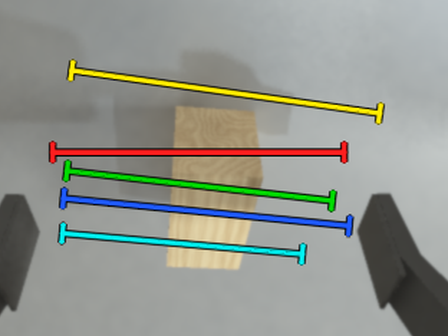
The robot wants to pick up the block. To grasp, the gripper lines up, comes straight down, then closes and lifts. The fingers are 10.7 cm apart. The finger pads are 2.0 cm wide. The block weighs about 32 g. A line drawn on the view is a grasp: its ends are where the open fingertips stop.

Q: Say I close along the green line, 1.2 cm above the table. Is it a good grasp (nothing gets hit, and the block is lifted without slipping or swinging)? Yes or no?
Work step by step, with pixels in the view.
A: Open fingertips: [67, 170] and [332, 200]
Way in: clear.
The fingers overlap it by 2.2 cm from their tips.
Width at the pads: 2.9 cm
Once gripped, the pads press on it head-on.
Weight: about 32 g
Center of mass: [208, 191], 0.3 cm horizontally from the middle of where it's gripped
The pads can hold that.
Answer: Yes
